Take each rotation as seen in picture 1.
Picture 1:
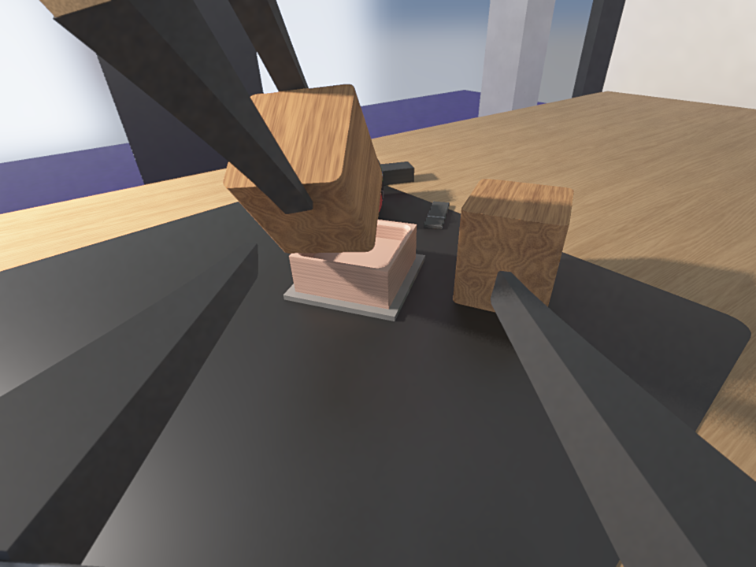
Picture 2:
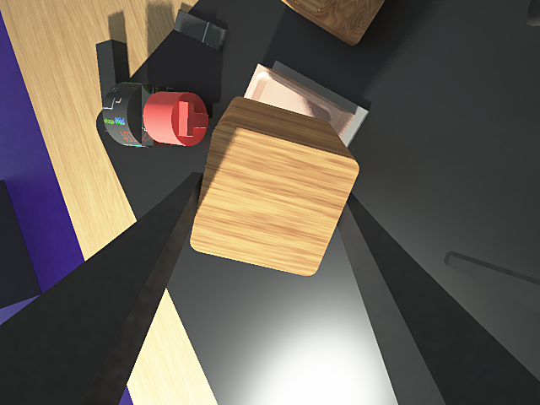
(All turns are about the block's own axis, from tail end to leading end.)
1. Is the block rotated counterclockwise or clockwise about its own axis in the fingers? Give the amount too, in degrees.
Clockwise, 9°
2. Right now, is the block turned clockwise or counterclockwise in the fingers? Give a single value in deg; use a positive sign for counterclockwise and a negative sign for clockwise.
-9
